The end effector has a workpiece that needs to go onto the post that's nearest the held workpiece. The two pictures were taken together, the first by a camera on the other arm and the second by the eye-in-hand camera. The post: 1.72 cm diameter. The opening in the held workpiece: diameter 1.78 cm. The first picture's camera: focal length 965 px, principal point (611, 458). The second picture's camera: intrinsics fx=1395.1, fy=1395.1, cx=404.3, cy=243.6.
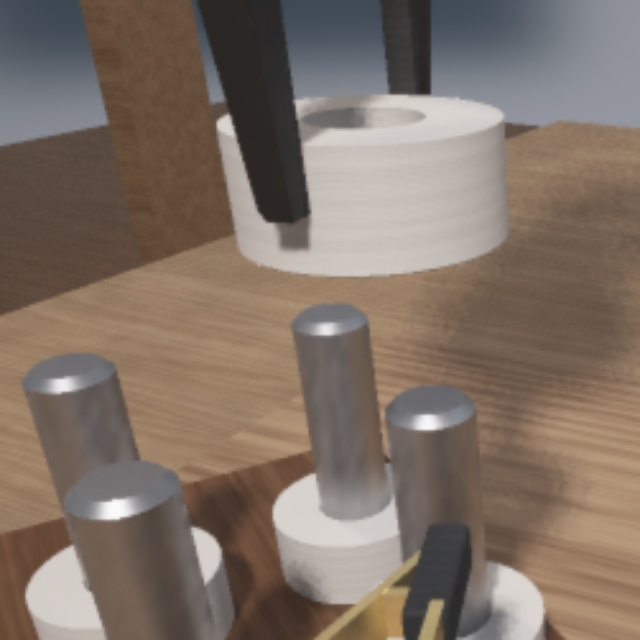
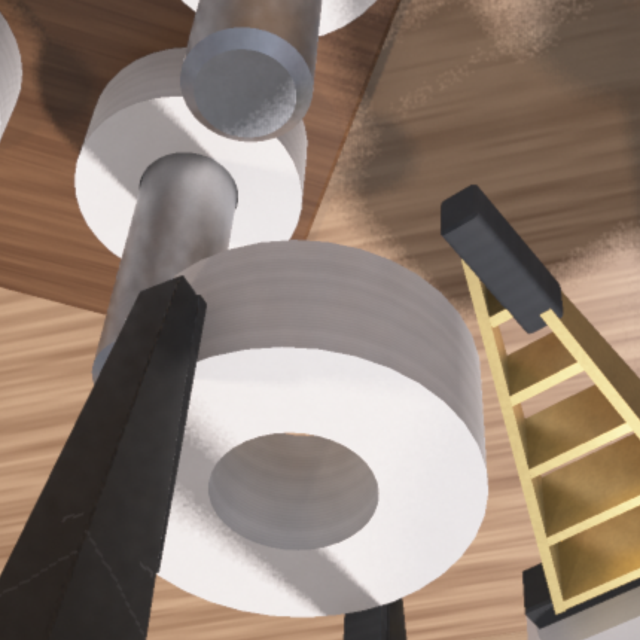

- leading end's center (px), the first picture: (377, 235)
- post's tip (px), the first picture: (429, 399)
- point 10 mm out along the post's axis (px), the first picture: (425, 350)
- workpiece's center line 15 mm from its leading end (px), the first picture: (365, 134)
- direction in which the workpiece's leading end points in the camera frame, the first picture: [-0.01, 0.87, 0.49]
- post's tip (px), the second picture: (245, 94)
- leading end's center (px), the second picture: (303, 380)
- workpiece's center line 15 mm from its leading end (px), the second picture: (295, 476)
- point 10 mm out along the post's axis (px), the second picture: (237, 136)
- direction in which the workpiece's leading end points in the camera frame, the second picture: [0.00, -0.60, 0.80]
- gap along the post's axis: 37 mm
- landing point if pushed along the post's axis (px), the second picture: (319, 195)
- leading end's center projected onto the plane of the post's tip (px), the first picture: (400, 445)
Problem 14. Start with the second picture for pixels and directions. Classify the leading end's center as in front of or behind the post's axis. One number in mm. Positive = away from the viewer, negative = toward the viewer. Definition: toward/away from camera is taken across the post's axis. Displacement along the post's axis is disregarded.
14
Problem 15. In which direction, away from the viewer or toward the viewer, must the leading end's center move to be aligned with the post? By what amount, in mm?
toward, 14 mm
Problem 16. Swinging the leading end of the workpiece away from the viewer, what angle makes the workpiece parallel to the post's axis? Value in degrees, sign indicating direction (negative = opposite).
0
